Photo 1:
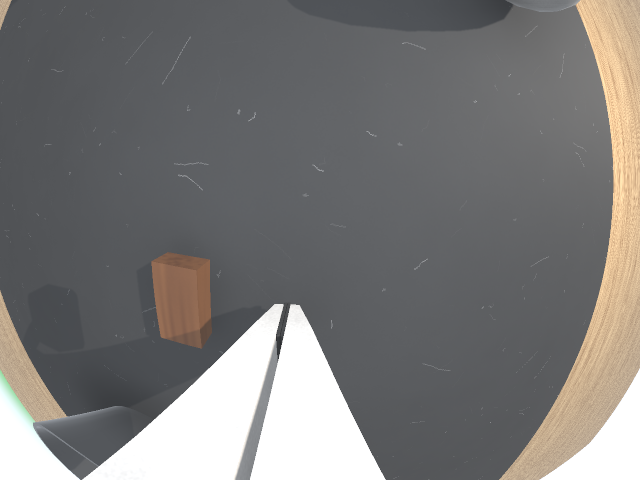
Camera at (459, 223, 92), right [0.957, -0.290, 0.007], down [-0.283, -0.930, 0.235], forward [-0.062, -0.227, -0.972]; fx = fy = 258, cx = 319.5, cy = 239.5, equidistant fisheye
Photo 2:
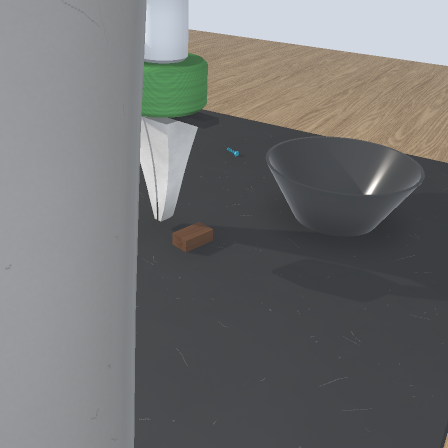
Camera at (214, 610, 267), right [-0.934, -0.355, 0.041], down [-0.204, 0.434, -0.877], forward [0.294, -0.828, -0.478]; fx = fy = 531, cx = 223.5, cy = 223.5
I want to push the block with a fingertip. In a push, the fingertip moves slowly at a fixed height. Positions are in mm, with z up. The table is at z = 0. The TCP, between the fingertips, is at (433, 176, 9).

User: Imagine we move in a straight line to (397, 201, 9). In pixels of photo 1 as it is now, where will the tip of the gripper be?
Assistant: (181, 287)

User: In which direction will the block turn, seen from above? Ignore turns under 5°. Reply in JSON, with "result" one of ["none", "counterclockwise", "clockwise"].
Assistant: {"result": "counterclockwise"}

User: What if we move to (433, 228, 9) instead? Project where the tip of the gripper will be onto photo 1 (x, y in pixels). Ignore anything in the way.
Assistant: (239, 190)

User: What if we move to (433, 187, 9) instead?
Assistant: (278, 298)

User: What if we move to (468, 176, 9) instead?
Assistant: (378, 298)

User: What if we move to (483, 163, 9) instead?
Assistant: (421, 315)
